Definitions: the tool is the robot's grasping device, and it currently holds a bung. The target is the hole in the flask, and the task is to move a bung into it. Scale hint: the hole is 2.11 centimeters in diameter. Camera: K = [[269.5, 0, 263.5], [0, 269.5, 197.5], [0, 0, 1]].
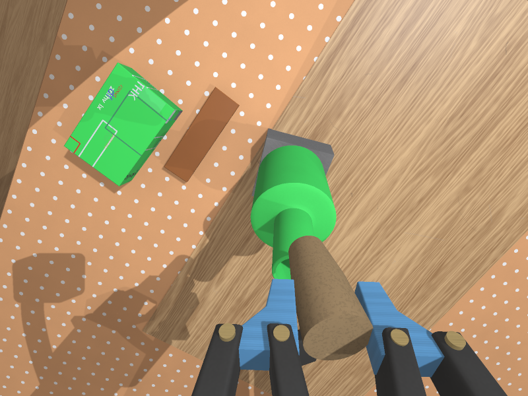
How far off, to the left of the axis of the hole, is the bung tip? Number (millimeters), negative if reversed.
-5.8
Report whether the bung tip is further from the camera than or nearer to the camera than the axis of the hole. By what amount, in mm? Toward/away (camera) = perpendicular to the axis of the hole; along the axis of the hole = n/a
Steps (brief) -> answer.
Leading end at (306, 250), hole at (295, 272)
Gap along the axis ≈ 13.2 mm
Pushed straight in, it lands at (304, 230)
Its miss has a component of 41.2 px nearer to the camera
Scale that way ≈ 1.48 px/mm
Offset = 41.2 / 1.48 = 27.8 mm
Answer: 27.8 mm nearer
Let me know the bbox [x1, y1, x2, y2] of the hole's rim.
[275, 257, 315, 285]
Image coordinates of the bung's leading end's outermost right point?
(323, 247)
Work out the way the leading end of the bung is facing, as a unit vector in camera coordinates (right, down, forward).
[-0.10, -0.47, 0.88]
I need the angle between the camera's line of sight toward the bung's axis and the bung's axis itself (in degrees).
42
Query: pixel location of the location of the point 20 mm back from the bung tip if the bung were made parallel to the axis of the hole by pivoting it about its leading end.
(309, 287)
